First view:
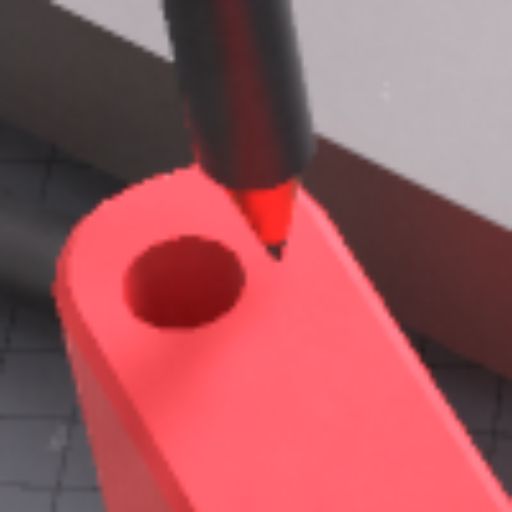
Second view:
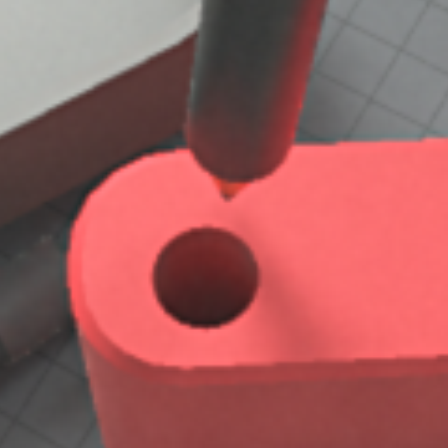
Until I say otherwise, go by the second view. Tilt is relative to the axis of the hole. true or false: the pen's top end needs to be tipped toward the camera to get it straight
false

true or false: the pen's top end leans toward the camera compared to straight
true

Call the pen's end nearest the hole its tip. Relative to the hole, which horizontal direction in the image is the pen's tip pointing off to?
Left

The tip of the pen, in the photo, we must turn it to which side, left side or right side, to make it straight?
right

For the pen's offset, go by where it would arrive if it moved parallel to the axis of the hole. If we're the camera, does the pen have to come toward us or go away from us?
toward us

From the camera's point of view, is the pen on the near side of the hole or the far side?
The far side.

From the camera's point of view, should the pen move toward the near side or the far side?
Toward the near side.

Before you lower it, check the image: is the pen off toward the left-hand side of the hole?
No
